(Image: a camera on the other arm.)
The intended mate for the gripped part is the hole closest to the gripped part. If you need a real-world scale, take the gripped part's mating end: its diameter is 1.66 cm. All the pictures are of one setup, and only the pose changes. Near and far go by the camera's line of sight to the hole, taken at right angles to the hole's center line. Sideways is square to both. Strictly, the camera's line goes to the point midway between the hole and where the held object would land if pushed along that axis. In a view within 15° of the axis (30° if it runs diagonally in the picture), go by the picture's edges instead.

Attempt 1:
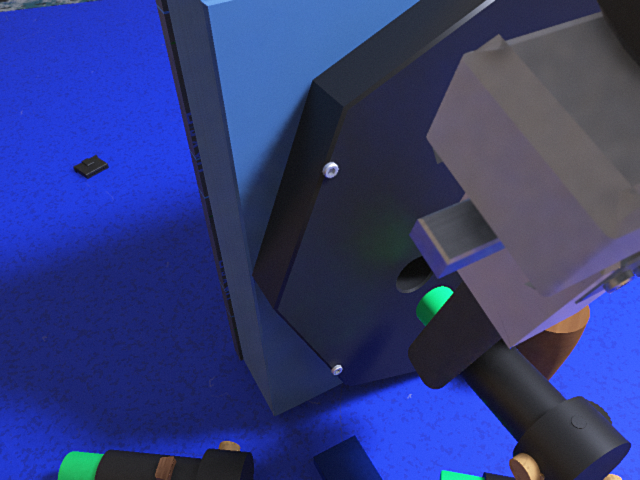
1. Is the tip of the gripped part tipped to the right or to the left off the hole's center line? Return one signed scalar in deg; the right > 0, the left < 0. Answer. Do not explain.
0.0
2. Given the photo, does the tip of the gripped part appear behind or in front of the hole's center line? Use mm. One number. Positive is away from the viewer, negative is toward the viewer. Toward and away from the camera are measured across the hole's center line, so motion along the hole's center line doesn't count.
+4.3
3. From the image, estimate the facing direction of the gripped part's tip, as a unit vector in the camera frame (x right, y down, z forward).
[-0.47, -0.58, 0.66]

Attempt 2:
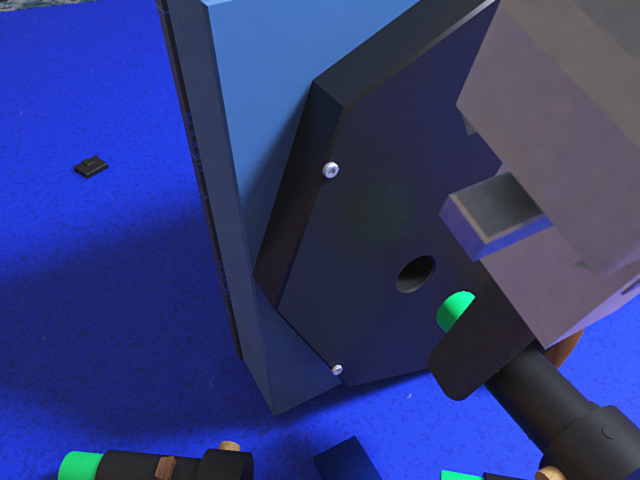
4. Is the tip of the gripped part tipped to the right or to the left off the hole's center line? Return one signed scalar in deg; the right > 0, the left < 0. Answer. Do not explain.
+0.2
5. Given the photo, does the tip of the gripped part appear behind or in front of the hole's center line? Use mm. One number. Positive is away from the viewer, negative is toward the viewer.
-0.4
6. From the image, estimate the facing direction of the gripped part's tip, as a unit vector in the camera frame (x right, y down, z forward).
[-0.43, -0.54, 0.72]

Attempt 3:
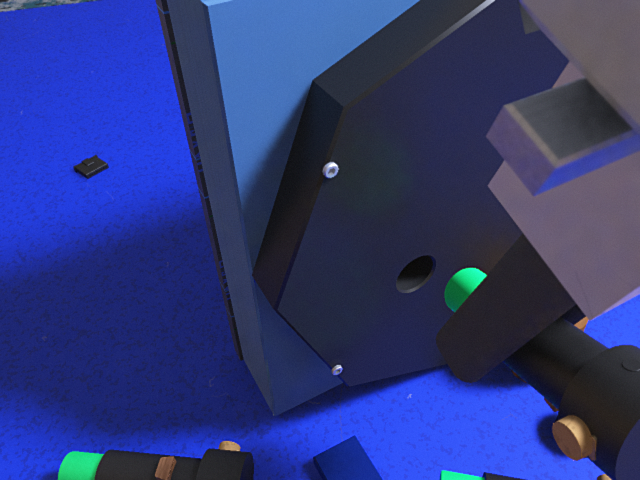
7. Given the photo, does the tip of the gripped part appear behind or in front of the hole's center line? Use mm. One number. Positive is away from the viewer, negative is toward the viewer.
-14.8
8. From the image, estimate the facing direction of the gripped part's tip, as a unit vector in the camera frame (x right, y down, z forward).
[-0.37, -0.36, 0.86]

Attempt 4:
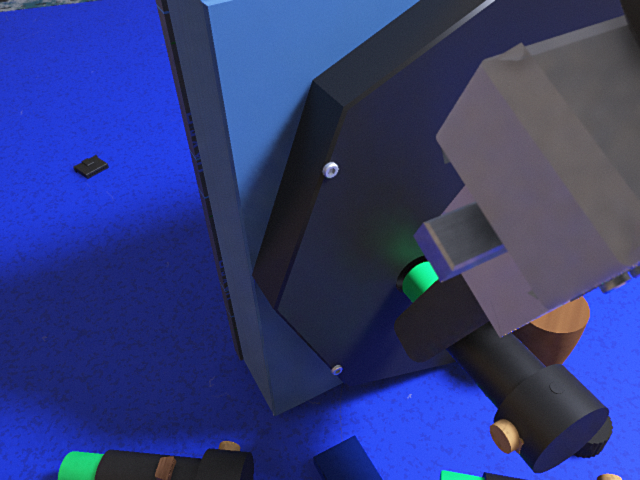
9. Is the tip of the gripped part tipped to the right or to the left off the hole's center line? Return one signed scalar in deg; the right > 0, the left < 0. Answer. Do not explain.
+0.2
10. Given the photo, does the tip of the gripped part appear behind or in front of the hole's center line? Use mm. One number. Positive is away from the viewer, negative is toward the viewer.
+0.2
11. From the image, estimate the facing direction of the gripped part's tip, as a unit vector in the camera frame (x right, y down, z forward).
[-0.47, -0.58, 0.67]

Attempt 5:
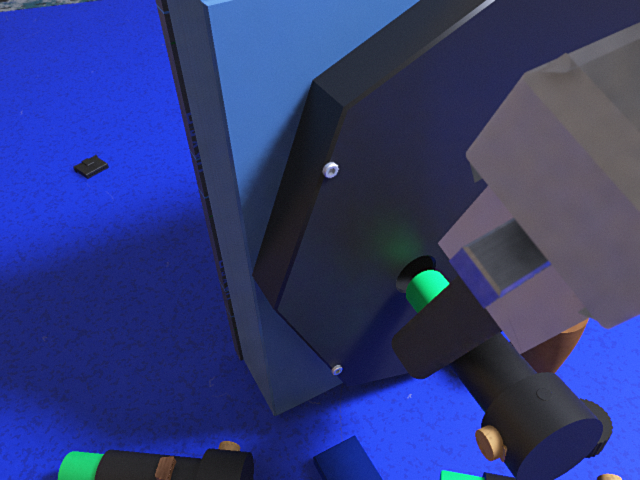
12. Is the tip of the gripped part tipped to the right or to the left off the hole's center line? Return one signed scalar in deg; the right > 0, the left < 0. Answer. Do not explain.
+2.9
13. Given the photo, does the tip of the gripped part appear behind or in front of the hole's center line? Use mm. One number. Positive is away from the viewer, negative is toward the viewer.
+1.8
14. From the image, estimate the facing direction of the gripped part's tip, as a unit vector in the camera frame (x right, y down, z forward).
[-0.36, -0.55, 0.76]

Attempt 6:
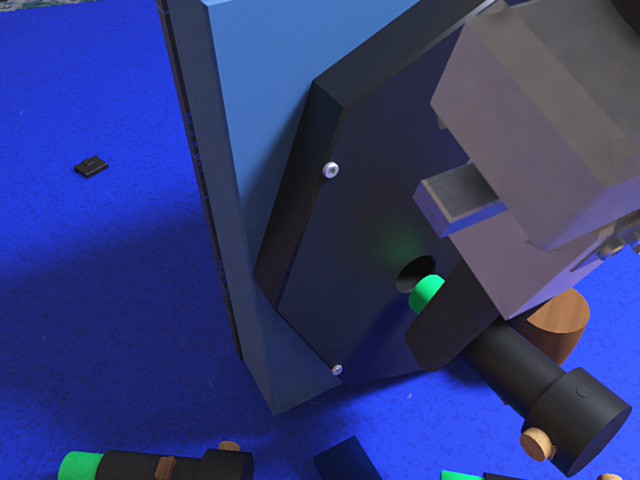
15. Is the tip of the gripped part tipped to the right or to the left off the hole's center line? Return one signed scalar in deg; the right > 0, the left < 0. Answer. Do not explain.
-6.0
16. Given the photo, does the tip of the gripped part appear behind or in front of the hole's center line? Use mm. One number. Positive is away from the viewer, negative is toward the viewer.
+3.1
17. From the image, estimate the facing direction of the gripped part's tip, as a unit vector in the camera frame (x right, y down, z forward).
[-0.57, -0.53, 0.62]
